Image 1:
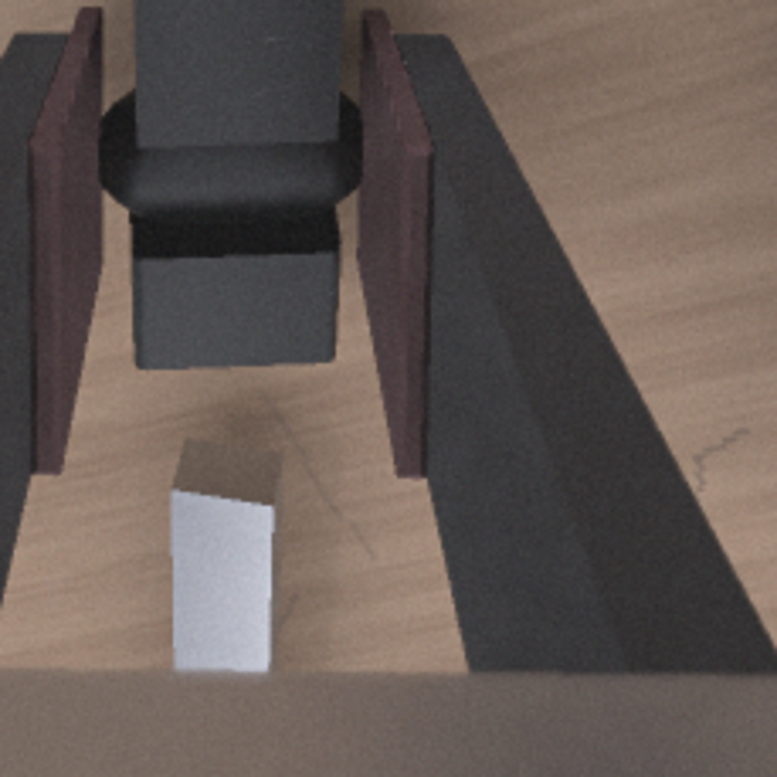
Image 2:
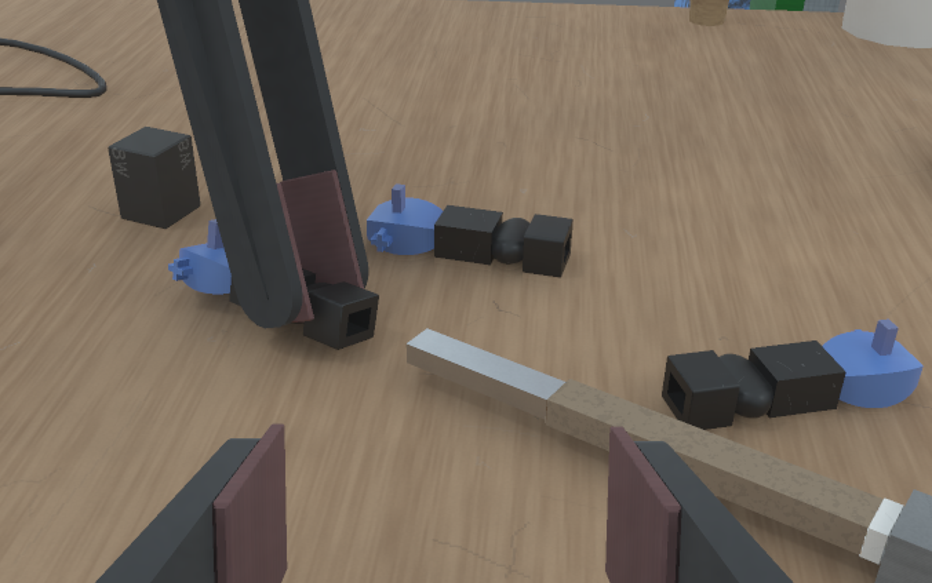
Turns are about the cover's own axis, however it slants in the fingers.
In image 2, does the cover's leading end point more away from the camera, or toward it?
toward

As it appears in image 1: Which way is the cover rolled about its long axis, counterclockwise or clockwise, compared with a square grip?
counterclockwise
